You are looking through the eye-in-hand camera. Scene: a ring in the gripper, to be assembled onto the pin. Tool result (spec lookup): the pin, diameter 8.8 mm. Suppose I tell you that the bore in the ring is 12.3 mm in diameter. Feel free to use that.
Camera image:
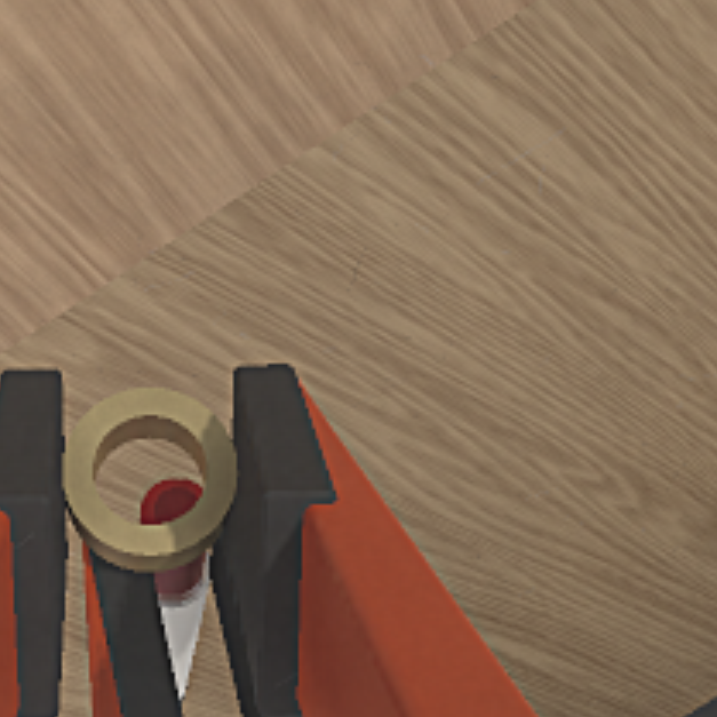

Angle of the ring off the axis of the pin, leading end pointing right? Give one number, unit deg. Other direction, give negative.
0

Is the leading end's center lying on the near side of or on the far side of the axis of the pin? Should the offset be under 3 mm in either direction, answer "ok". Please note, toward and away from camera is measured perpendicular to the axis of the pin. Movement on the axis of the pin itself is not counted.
ok
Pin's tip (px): (177, 509)
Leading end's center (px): (149, 490)
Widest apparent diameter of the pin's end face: 47 px
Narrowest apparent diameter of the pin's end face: 45 px
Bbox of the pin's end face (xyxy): [154, 487, 201, 532]
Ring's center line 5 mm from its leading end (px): (149, 477)
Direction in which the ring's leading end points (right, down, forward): [0.00, 0.33, 0.95]
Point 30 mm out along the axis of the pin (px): (186, 428)
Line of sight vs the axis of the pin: 16°
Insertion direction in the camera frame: [0.00, 0.33, 0.95]
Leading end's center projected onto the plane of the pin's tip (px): (148, 511)
